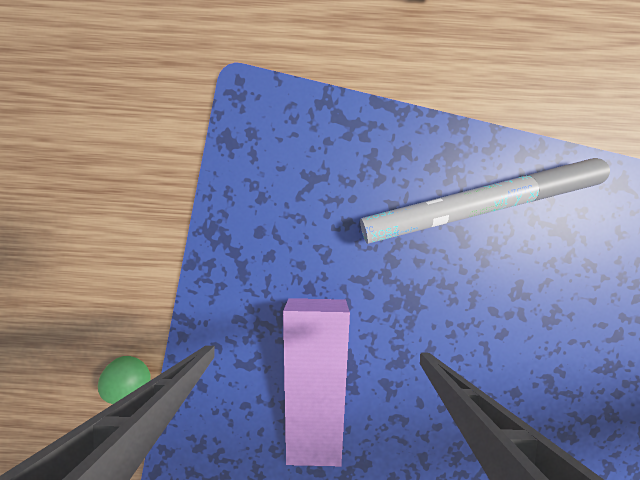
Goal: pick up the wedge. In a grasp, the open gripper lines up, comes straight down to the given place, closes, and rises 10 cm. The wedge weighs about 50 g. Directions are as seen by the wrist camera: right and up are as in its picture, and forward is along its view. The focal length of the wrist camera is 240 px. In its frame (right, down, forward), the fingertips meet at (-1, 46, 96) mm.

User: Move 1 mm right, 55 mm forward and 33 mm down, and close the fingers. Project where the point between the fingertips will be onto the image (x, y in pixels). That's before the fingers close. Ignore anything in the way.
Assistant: (320, 364)

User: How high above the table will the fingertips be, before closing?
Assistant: 9 mm

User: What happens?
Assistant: It's held firmly, and lifts cleanly.

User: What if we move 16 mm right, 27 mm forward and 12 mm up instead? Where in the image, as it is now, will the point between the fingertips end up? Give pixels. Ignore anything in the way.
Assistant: (348, 305)

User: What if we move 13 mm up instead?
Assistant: (317, 322)

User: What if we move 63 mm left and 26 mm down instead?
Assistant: (159, 419)

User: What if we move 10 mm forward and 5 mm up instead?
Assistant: (317, 332)
